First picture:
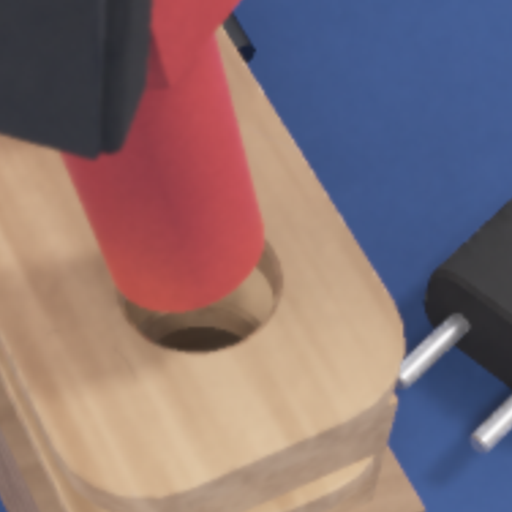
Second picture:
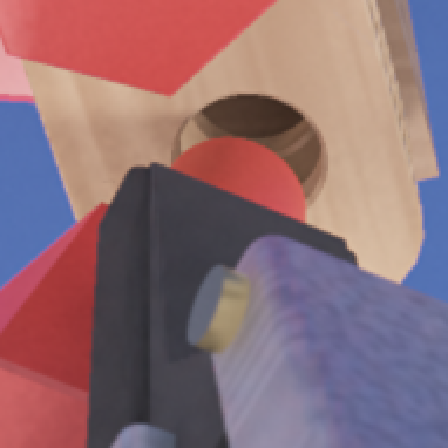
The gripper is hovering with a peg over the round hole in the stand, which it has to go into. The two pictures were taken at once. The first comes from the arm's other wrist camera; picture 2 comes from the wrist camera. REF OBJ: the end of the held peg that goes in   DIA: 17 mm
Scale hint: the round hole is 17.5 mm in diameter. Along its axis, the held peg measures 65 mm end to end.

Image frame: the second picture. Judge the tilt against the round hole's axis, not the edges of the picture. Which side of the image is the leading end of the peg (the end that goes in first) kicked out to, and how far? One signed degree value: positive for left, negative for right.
-11°
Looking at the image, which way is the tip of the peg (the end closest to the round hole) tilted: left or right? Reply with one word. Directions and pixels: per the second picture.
right
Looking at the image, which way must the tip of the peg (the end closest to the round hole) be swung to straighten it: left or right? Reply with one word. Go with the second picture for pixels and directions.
left
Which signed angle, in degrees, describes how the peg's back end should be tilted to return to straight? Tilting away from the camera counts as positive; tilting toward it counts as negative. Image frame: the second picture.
+5°
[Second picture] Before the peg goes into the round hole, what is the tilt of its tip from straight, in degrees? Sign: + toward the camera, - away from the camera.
-5°
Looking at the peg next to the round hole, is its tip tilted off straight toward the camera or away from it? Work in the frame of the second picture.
Its tip is tilted off away from the camera.
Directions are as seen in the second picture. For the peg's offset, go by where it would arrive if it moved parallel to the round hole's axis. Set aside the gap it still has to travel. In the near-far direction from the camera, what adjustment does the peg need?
Move it nearer the camera.
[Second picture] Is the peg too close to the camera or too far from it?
Too far
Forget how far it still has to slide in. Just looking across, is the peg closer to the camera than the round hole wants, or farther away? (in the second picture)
farther away
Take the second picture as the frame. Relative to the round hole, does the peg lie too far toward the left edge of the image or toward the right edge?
It lies too far toward the left edge.
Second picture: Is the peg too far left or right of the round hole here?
left
